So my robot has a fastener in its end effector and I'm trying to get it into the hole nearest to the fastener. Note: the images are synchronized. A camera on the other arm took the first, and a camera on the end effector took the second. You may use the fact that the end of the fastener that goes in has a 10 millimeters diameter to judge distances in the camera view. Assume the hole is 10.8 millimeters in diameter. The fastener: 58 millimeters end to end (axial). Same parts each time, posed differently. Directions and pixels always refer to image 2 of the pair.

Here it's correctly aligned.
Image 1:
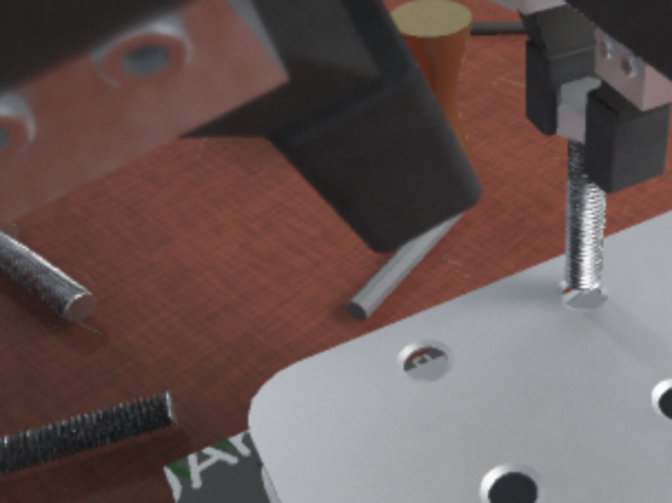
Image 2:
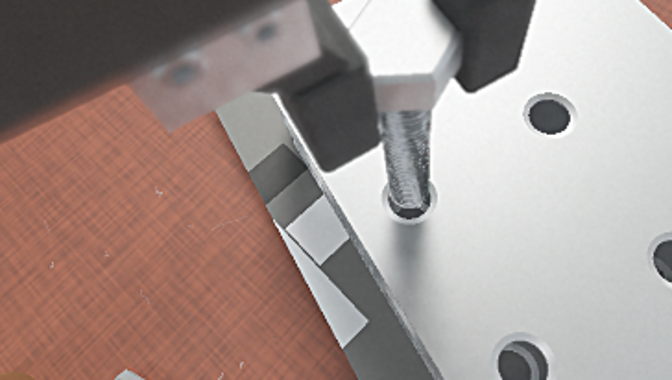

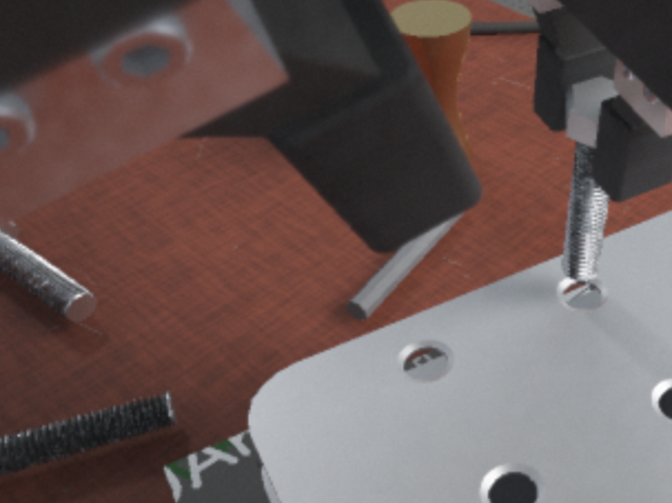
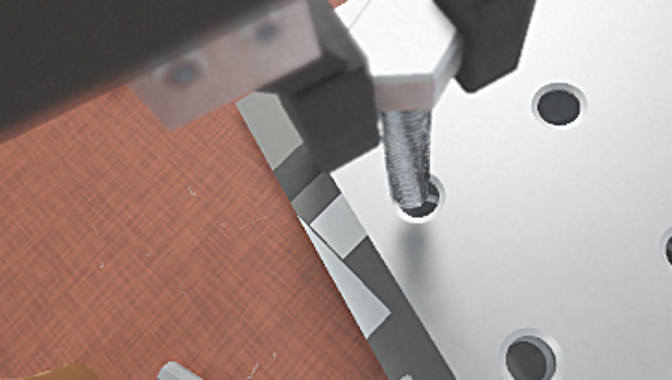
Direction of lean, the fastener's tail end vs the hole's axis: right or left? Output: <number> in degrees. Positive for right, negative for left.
7
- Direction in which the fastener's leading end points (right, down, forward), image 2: [0.08, 0.43, 0.90]

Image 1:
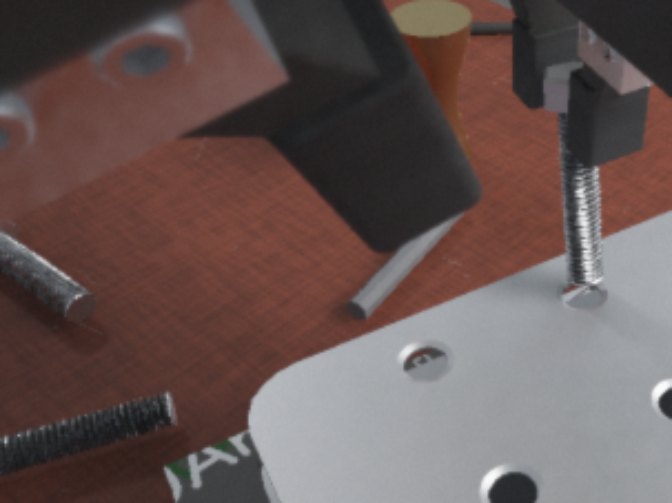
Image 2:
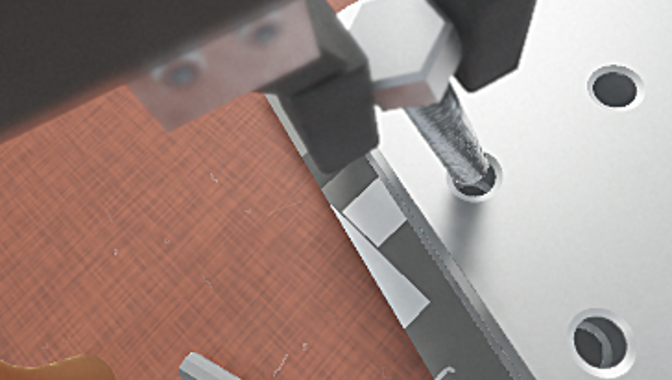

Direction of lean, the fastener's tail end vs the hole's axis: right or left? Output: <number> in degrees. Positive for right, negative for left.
-12
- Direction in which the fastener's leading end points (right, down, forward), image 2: [0.35, 0.33, 0.88]

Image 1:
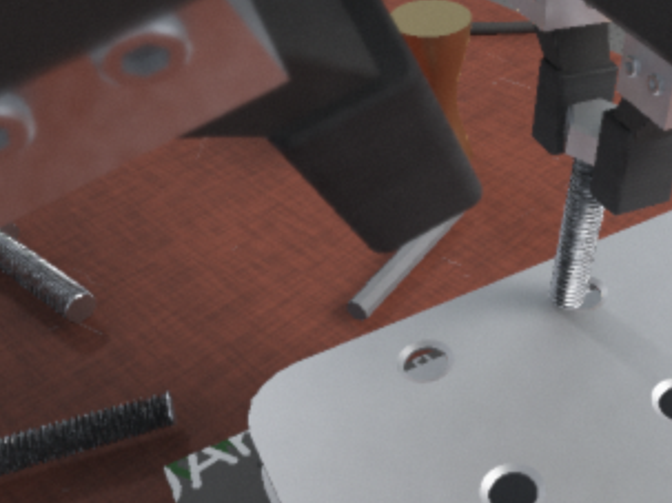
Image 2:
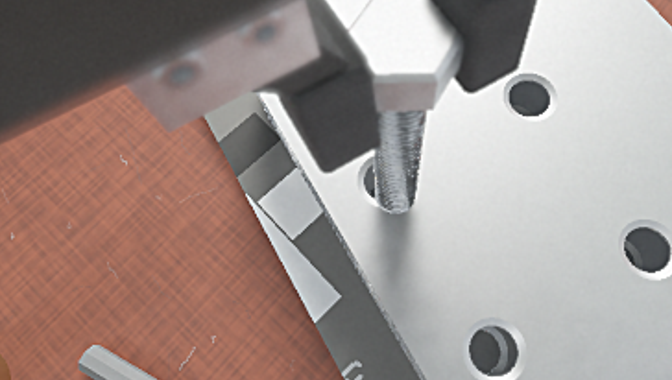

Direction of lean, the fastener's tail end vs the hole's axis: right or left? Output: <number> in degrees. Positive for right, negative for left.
0
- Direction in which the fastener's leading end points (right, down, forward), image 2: [0.02, 0.45, 0.89]
